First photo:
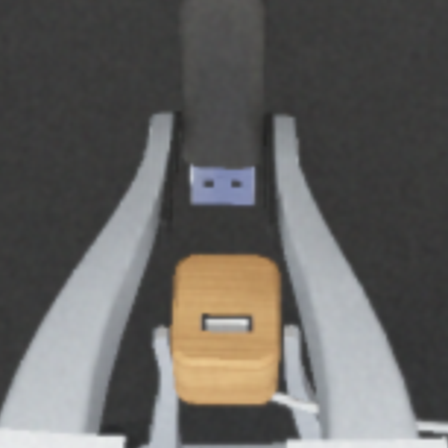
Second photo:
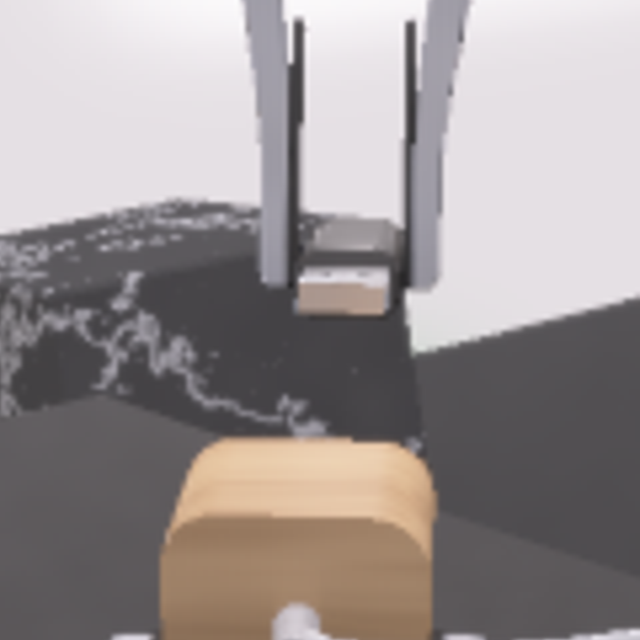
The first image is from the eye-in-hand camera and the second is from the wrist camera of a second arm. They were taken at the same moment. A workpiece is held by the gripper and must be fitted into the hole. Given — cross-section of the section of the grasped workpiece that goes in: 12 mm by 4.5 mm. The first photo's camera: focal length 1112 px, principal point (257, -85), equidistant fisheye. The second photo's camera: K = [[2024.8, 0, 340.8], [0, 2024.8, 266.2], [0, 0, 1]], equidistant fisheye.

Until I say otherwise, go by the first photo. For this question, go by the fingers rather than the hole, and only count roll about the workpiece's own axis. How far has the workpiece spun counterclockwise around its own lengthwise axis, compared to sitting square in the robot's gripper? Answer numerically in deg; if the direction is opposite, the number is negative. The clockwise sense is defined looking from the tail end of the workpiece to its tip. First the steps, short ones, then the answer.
Across its tip, its midline runs from (191, 195) to (254, 197)
Square in the fingers, that would run from (191, 195) to (254, 197)
So it's rolled about 0°
Answer: 0
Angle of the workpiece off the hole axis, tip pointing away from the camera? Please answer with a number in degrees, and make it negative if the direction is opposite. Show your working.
If it were straight, the workpiece would be seen about 37° from end-on
It's seen about 44° from end-on
Its tail end leans 44 - 37 = 7° away from the camera, so its tip points towards the camera
Answer: -7
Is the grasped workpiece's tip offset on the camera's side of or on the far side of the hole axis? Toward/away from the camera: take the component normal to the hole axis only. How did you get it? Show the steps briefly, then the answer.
The first photo: tip at (223, 196), hole at (227, 323)
The second photo: tip at (342, 298), hole at (313, 536)
Let g be the gap along the axis, d the offset away from the first photo's camera, and s the offset to the right in the first photo
s ≈ -0.8 mm
In the first photo it looks 24.4 mm out along the axis: 0.51 g + 0.86 d = 24.4
In the second photo it looks 31.8 mm out along the axis: 0.4 g - 0.91 d + 0.14 s = 31.8
Solving: g = 61.4 mm, d = -8.1 mm
Answer: camera's side
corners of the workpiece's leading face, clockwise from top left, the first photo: (192, 187), (254, 188), (254, 205), (191, 204)
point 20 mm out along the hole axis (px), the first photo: (227, 278)
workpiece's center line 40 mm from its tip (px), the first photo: (223, 30)
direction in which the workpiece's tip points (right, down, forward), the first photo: [-0.02, 0.86, 0.52]
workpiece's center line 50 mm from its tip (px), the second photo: (360, 248)
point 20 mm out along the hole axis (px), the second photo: (326, 467)
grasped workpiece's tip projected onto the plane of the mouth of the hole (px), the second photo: (306, 467)
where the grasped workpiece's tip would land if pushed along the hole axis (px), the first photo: (223, 351)
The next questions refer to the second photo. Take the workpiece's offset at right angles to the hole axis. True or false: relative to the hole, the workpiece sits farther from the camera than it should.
False
